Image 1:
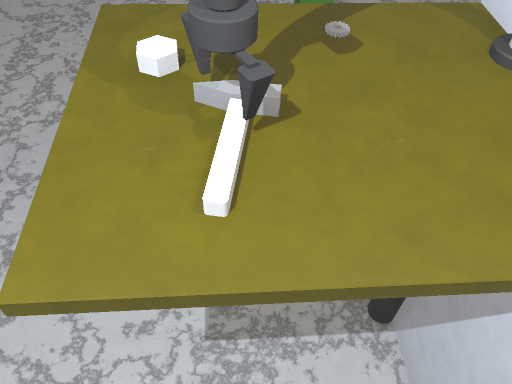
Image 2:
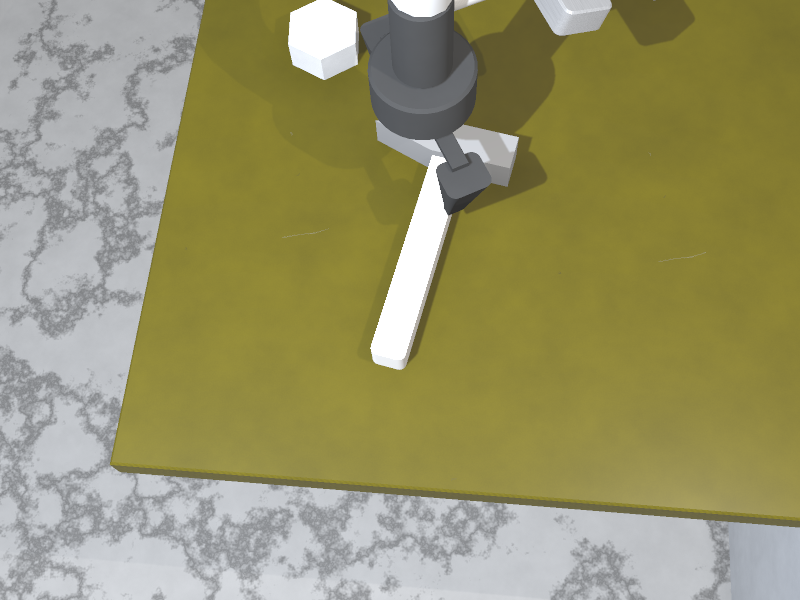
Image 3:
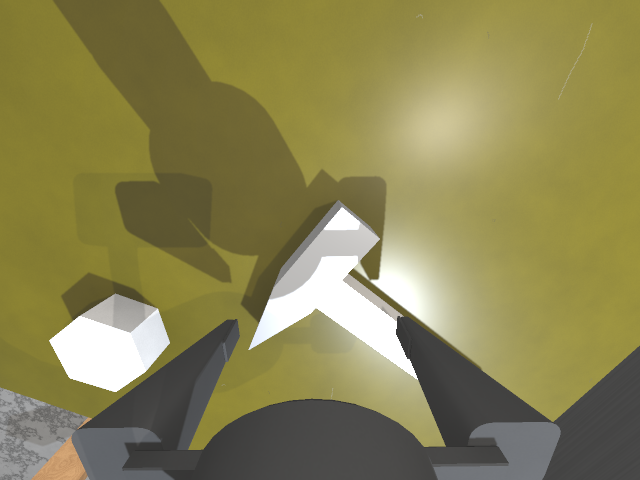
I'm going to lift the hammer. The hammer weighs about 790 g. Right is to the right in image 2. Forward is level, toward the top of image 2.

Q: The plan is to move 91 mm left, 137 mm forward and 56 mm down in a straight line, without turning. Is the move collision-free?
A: No
